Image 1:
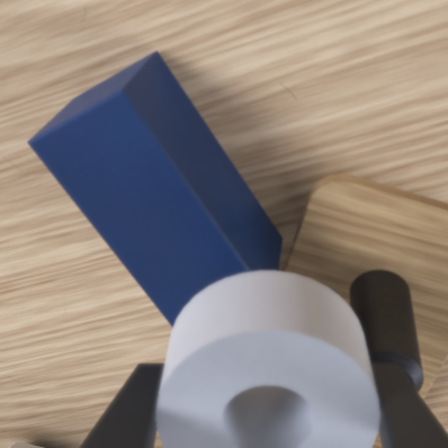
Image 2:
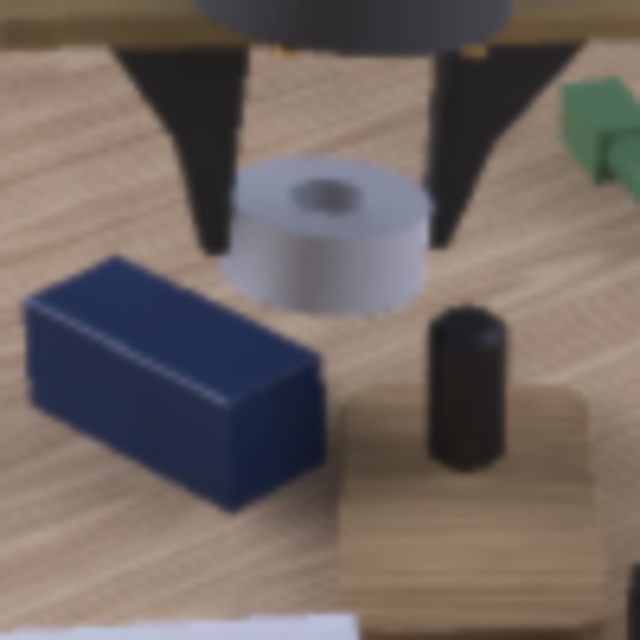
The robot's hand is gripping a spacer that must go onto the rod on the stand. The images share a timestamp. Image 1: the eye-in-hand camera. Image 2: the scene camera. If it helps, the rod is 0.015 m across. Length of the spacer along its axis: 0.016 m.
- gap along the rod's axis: 6.4 mm
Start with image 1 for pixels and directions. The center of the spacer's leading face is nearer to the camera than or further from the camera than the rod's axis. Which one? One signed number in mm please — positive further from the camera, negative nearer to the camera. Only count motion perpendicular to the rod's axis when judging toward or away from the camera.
-13.5
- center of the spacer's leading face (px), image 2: (322, 274)
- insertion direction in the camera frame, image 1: [0.12, -0.40, 0.91]
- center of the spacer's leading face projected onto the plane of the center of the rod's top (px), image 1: (270, 327)
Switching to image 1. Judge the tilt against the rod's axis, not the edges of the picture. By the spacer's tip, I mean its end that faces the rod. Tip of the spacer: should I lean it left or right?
Right.
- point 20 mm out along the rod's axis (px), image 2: (468, 225)
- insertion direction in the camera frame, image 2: [0.01, 0.87, 0.49]
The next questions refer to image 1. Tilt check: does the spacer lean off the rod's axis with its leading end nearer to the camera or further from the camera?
further
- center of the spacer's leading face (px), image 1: (267, 352)
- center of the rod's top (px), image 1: (387, 385)
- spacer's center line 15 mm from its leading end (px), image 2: (329, 201)
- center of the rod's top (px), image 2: (467, 320)
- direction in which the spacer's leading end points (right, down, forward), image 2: [-0.09, 0.91, 0.41]
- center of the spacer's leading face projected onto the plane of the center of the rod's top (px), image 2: (322, 304)
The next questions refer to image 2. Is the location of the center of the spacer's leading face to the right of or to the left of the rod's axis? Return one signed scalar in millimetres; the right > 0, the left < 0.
-26.9
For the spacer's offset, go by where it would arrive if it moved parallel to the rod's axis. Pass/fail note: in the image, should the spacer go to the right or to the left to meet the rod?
To the right
